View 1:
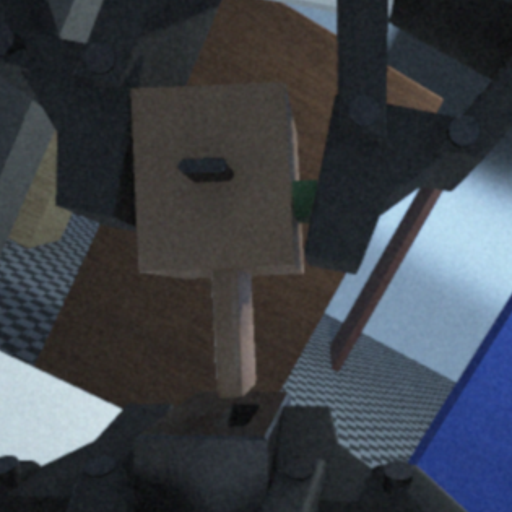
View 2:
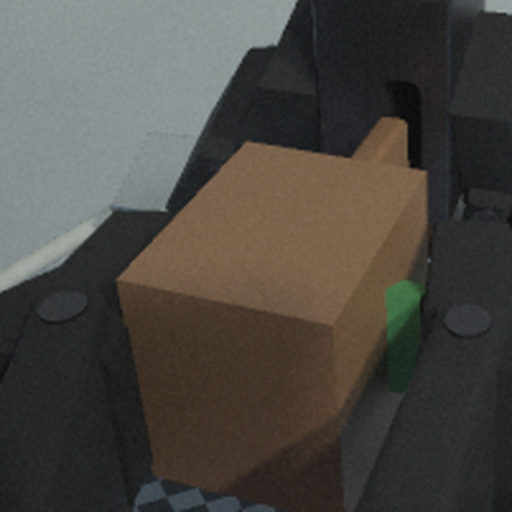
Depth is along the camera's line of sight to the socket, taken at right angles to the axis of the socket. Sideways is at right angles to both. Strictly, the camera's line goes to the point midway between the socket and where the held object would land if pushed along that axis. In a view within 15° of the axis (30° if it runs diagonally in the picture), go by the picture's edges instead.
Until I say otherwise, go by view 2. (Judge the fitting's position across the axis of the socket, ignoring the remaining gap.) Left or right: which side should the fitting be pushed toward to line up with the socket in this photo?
left

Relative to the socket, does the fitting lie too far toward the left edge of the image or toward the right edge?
It lies too far toward the right edge.

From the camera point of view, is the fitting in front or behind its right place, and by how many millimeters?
Behind, 2.0 mm

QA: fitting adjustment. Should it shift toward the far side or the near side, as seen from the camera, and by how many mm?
Near side, 2.0 mm

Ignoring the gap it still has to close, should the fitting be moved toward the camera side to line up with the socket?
Yes

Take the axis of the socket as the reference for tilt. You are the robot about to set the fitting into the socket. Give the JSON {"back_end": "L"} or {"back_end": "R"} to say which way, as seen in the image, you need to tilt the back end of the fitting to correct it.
{"back_end": "R"}
